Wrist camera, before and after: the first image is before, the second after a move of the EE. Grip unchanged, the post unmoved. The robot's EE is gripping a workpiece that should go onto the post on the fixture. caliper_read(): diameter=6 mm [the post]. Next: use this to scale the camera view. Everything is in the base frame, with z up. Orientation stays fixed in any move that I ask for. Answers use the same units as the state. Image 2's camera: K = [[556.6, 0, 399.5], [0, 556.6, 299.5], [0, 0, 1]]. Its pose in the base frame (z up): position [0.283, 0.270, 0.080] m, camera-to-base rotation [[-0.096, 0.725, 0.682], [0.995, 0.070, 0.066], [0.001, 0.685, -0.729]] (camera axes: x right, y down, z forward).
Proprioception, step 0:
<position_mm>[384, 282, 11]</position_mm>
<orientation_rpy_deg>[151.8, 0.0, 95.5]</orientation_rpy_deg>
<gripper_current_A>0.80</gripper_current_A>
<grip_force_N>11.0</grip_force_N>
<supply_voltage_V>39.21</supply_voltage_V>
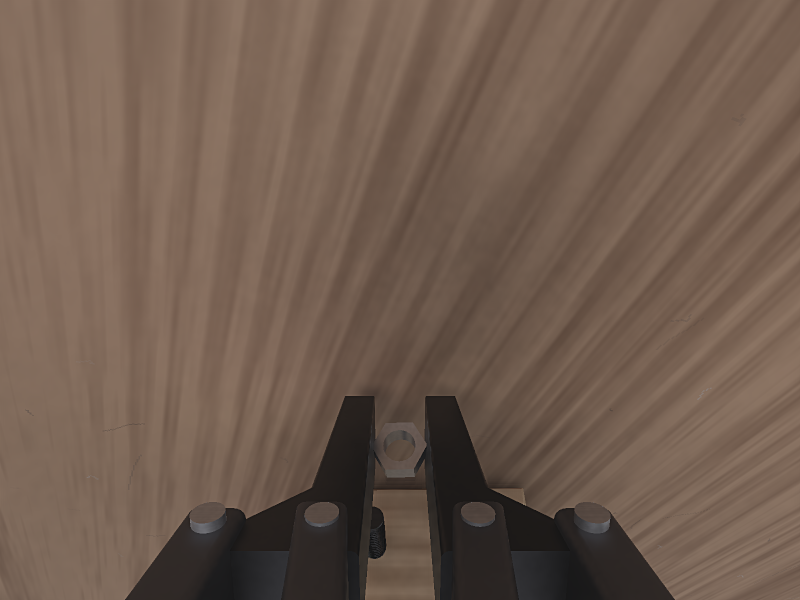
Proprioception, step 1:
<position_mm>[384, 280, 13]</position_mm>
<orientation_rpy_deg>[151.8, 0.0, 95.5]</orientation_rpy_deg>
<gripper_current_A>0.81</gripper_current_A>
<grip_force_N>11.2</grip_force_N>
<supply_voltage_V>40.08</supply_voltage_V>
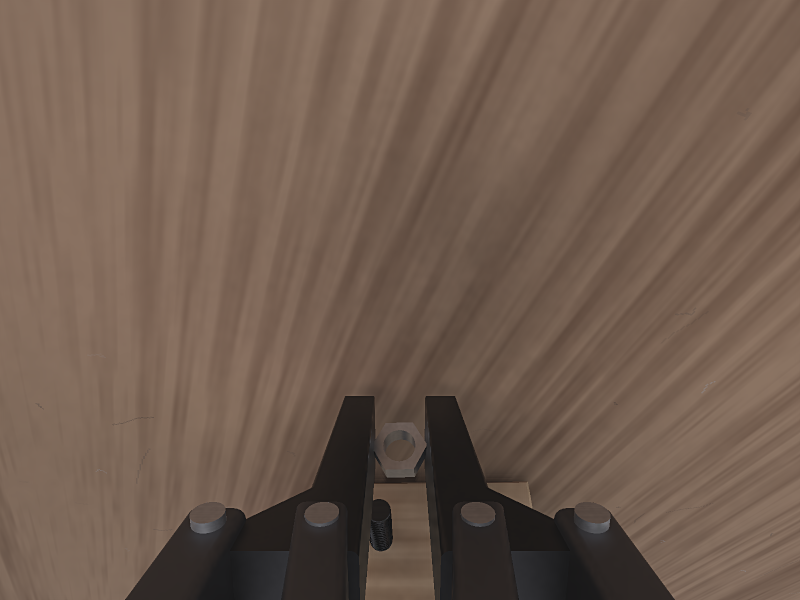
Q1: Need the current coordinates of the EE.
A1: [384, 280, 13]
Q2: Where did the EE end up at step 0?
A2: [384, 282, 11]
